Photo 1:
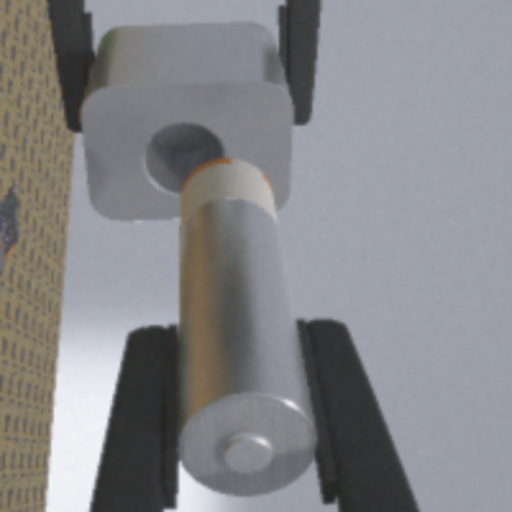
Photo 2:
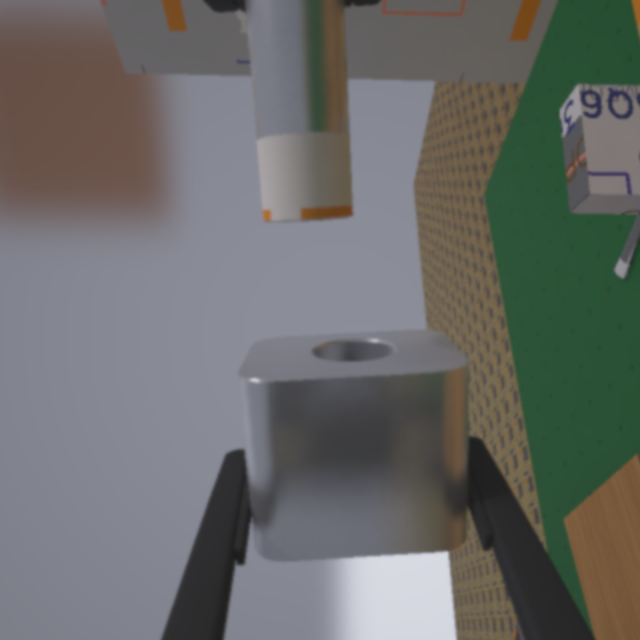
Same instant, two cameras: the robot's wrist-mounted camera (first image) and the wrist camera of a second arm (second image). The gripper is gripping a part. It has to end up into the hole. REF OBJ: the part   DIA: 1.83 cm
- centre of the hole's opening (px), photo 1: (185, 160)
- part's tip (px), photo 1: (226, 198)
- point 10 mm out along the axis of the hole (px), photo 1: (185, 181)
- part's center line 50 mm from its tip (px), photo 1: (240, 370)
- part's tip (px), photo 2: (308, 219)
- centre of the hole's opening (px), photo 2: (354, 349)
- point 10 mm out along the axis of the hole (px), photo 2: (352, 306)
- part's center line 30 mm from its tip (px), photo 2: (298, 57)
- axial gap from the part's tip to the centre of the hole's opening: 29.9 mm
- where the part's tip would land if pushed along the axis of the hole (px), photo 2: (317, 359)
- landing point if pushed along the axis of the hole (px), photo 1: (220, 132)
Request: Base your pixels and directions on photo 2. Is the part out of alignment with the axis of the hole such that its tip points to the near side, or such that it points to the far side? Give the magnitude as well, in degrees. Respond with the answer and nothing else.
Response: far side, 1 degree
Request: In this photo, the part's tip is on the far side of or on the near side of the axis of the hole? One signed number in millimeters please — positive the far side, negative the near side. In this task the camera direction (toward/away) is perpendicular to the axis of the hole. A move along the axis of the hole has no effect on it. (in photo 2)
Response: -7.1
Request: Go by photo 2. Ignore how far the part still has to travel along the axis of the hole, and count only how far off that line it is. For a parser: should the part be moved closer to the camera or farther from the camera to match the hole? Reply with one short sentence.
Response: It should be moved farther from the camera.
